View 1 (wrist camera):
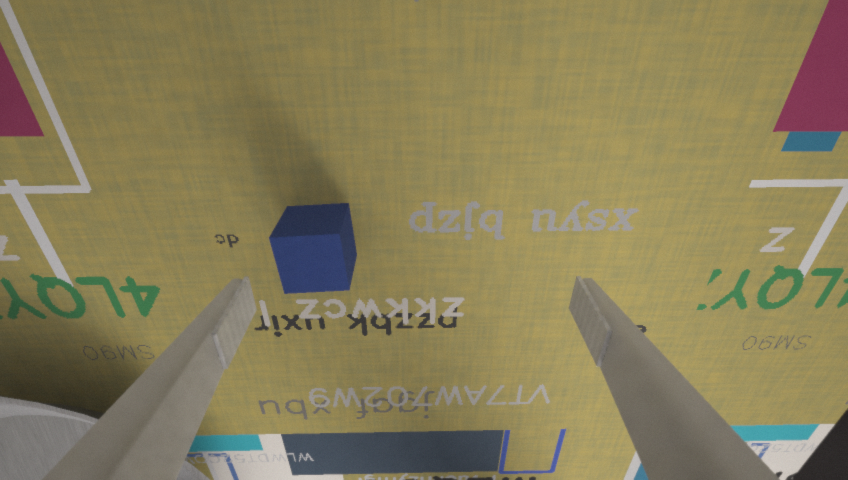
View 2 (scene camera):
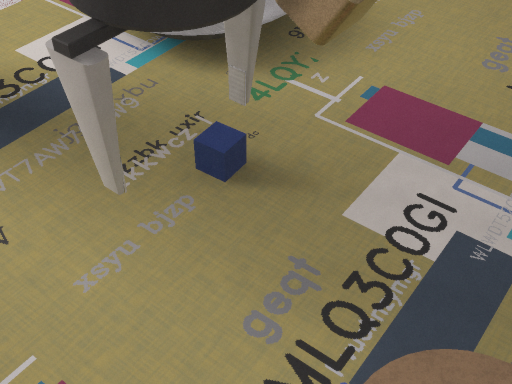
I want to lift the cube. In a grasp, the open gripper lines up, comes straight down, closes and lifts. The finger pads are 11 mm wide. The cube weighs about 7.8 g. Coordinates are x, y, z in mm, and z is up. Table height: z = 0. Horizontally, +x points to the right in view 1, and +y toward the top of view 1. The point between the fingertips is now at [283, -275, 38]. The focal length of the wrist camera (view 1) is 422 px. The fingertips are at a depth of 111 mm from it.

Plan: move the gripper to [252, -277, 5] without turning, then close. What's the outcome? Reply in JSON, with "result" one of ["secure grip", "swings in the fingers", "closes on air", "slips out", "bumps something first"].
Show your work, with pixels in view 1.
Open fingertips: [190, 235] and [445, 235]
Their height above the table: 5 mm
Way in: clear.
The fingers overlap it by 15 mm from their tips.
Width at the pads: 20 mm
Once gripped, the pads press on it head-on.
Weight: about 7.8 g
Center of mass: [317, 247], 1 mm horizontally from the middle of where it's gripped
The pads can hold that.
Answer: {"result": "secure grip"}

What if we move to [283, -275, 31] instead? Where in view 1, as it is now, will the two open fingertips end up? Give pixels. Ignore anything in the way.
[261, 277] and [564, 277]
